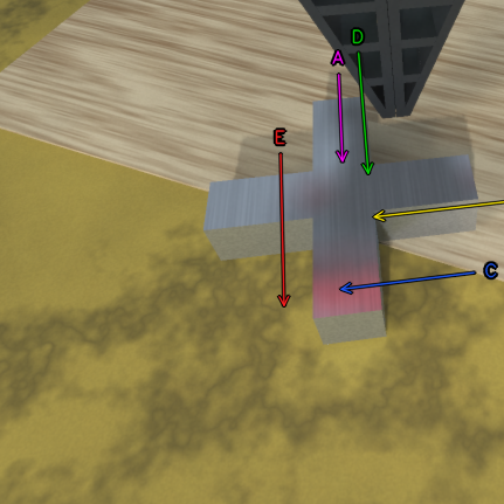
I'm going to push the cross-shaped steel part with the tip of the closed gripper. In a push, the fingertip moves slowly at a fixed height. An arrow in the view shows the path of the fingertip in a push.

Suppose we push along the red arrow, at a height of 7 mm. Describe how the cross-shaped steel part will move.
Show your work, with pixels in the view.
The push goes from (280, 153) to (284, 305).
In the view, it goes mostly down.
The center of mass is at (346, 206).
The push's line passes left of the center of mass.
Pushing down, left of the center of mass, turns it counterclockwise.
Answer: It slides, and turns counterclockwise by about 50° (seen from above).
